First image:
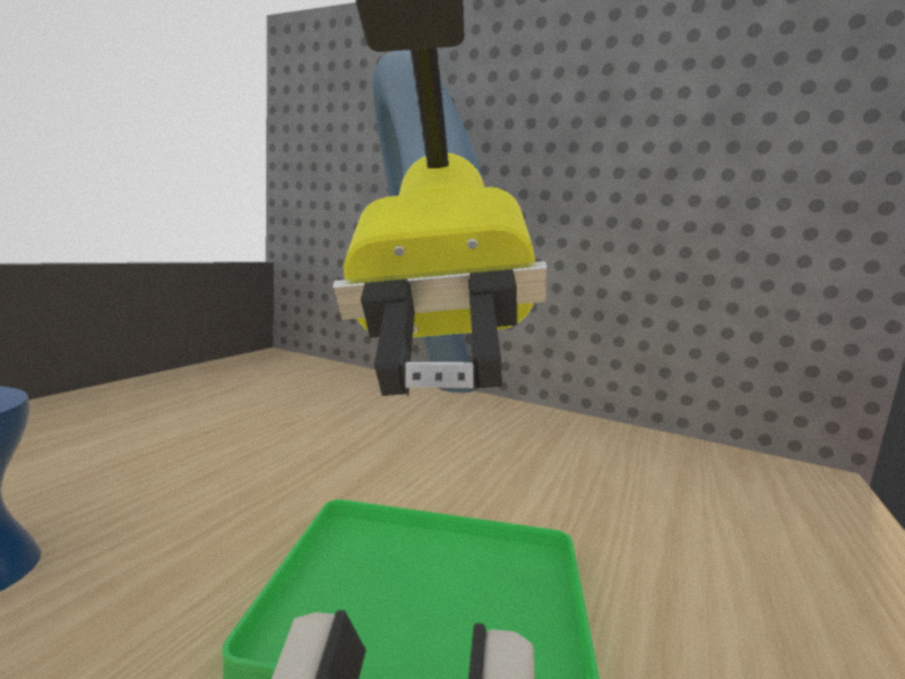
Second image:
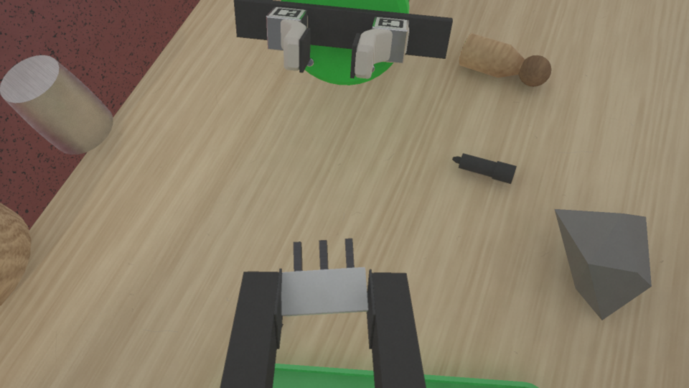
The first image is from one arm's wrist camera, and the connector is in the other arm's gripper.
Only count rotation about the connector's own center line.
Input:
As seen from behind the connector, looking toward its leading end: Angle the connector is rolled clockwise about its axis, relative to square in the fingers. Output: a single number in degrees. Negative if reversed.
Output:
-5.4
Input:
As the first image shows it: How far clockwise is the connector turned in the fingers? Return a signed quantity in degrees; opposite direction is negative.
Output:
5.4
